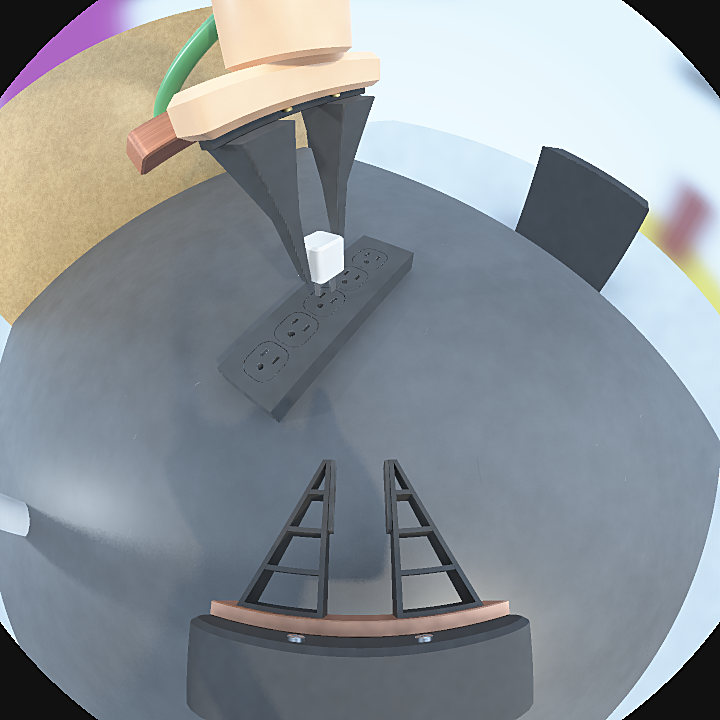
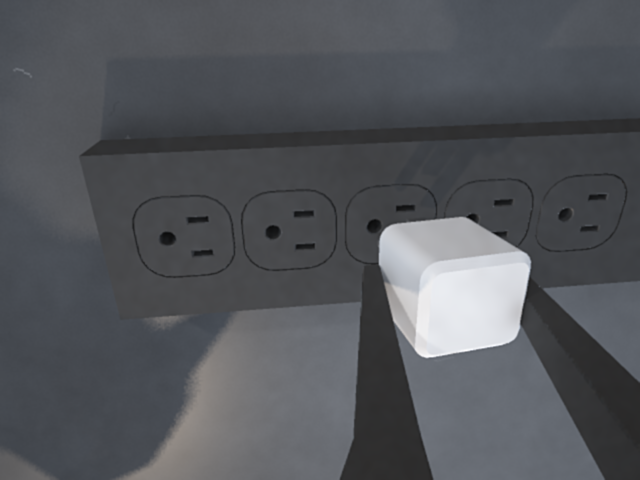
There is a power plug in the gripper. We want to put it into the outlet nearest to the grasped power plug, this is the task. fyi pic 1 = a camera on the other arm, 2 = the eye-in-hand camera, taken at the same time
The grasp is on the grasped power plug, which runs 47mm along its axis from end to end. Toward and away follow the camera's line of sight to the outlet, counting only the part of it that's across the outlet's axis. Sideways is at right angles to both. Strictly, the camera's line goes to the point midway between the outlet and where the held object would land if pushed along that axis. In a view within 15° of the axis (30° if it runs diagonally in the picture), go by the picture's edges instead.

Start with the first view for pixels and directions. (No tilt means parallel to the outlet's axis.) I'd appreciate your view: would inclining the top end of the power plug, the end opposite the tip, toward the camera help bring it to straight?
Yes

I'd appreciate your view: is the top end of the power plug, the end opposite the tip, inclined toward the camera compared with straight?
No
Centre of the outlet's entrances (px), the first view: (324, 301)
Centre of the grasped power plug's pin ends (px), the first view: (323, 291)
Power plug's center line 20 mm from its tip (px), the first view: (321, 270)
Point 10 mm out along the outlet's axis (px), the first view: (322, 292)
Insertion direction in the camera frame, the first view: [0.01, 0.54, 0.84]
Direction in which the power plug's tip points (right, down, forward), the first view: [-0.01, 0.66, 0.75]
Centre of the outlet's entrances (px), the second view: (390, 225)
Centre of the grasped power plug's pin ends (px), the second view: (399, 239)
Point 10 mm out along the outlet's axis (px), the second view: (398, 237)
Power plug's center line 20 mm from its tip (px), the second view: (426, 263)
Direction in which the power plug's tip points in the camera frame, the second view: [-0.24, -0.36, 0.90]
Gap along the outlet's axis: 11.1 mm
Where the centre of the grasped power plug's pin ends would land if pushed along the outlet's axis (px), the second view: (391, 225)
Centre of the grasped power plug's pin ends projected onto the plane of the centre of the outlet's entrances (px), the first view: (324, 300)
